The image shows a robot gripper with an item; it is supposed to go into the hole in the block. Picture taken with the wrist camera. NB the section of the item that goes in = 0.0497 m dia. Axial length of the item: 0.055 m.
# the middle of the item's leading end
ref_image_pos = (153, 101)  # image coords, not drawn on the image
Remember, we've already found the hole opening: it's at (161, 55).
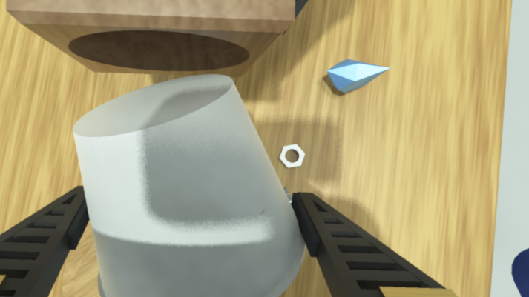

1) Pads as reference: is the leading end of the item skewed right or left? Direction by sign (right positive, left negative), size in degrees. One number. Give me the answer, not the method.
-17
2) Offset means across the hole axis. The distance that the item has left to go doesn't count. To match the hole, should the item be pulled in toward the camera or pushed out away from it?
Pushed out
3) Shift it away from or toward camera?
Away
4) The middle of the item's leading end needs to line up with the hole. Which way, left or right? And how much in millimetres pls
Right, 2.0 mm
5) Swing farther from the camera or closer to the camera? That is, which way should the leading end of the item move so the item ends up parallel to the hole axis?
Farther
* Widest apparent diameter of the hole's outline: 182 px
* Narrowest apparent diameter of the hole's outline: 40 px
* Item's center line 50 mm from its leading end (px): (195, 232)
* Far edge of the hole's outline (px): (160, 70)
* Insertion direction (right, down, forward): [0.03, -1.00, 0.00]
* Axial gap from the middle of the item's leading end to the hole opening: 14.9 mm
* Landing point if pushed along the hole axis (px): (154, 52)
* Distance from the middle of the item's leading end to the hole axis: 4.4 mm
